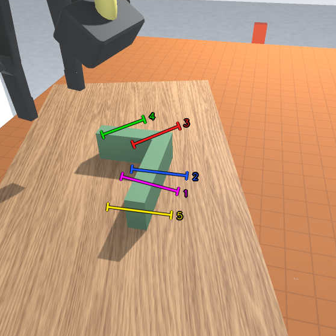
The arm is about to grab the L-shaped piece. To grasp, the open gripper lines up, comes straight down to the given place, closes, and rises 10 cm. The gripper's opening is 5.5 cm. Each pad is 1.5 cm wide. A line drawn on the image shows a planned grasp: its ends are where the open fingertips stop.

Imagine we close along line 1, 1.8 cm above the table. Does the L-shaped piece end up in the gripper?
Yes.
